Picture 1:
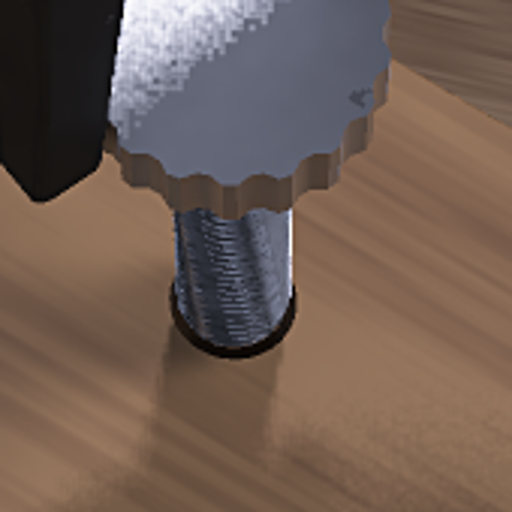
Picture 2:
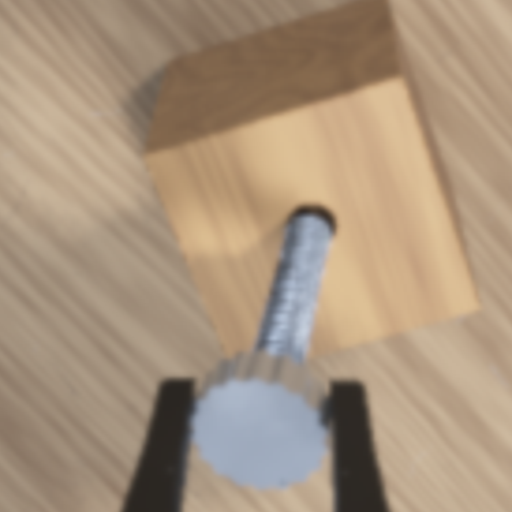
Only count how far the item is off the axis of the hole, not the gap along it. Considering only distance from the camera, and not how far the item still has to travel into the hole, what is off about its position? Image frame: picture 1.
It is too close to the camera
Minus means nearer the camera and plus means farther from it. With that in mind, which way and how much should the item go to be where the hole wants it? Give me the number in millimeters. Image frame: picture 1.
+1 mm
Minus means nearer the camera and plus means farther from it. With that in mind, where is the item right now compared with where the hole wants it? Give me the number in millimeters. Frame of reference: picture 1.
-1 mm
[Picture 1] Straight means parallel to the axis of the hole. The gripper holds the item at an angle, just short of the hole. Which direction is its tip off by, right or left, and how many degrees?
Right, 2.8 degrees
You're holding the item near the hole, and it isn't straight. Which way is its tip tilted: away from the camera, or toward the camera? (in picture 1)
away
